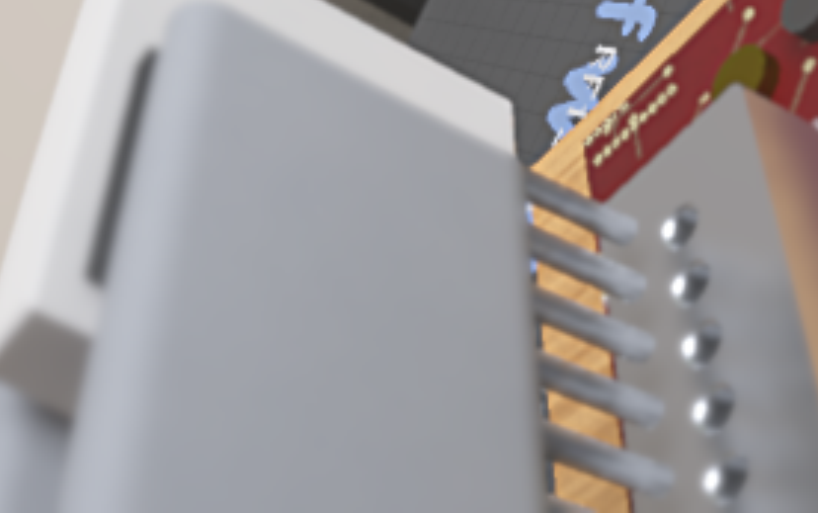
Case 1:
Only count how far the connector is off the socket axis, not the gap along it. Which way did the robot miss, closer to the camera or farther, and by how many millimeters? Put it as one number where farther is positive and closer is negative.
+1.9 mm
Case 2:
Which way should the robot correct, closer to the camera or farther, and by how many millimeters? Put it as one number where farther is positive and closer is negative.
-1.9 mm
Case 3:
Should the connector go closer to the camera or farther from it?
Closer
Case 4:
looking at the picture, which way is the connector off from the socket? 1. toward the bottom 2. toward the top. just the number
1
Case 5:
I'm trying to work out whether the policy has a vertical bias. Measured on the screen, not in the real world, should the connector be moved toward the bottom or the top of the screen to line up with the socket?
Top
